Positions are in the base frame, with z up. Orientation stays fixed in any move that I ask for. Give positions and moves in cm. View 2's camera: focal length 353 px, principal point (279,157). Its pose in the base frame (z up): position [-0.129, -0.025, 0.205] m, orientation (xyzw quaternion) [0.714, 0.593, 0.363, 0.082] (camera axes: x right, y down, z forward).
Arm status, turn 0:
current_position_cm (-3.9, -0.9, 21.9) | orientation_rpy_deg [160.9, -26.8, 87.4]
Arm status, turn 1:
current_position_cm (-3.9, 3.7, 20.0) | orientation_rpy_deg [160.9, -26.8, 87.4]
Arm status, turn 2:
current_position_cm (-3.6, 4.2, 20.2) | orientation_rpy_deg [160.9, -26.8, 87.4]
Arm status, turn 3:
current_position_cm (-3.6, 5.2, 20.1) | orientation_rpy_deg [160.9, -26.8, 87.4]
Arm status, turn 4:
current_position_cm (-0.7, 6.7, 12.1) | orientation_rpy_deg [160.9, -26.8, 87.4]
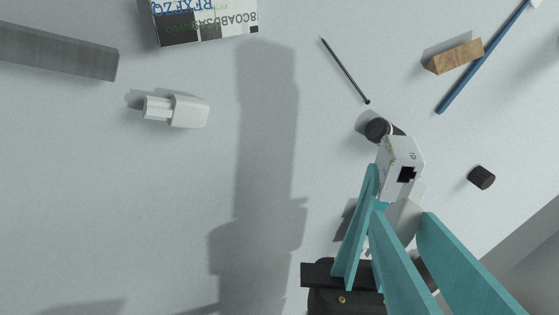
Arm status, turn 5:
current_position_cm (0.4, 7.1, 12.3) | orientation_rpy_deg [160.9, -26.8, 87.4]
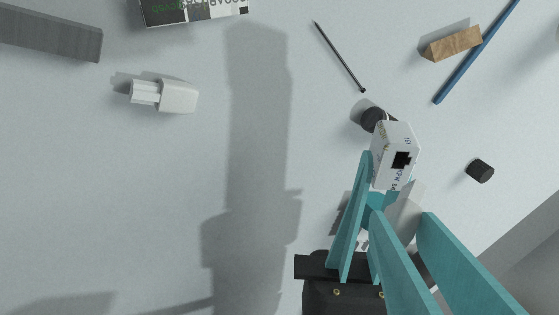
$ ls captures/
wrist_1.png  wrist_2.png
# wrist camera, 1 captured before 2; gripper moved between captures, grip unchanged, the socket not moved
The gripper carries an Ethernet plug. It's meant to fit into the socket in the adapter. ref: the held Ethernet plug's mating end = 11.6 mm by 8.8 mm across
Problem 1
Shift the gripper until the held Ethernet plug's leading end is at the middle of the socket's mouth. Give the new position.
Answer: (0.4, 7.8, 10.3)
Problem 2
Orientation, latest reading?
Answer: [160.9, -26.8, 87.4]
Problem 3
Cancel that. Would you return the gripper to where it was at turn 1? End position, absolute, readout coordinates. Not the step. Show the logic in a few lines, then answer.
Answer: Now at (0.4, 7.1, 12.3)
Move by (-4.3, -3.4, 7.7)
x: 0.4 - 4.3 = -3.9
y: 7.1 - 3.4 = 3.7
z: 12.3 + 7.7 = 20.0
So: (-3.9, 3.7, 20.0)
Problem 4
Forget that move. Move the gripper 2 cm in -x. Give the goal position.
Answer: (-1.6, 7.1, 12.3)
